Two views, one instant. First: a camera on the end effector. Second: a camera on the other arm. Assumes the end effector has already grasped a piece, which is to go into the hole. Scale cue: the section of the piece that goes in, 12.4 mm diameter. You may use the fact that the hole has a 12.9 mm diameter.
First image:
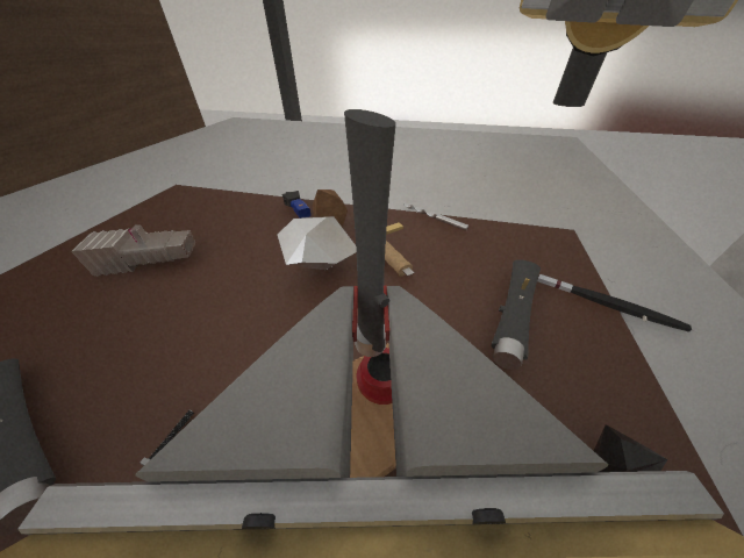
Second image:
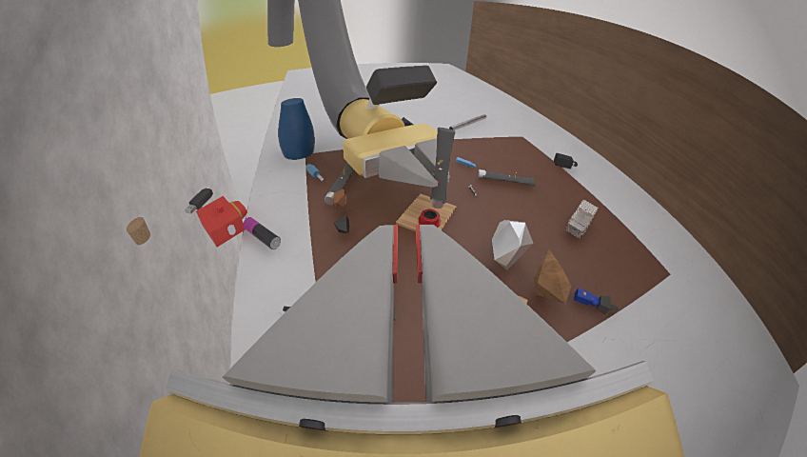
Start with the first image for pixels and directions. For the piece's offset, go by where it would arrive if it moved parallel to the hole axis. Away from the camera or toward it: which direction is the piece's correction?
Toward the camera.
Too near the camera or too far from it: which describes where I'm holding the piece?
Too far from it.
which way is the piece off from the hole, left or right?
left
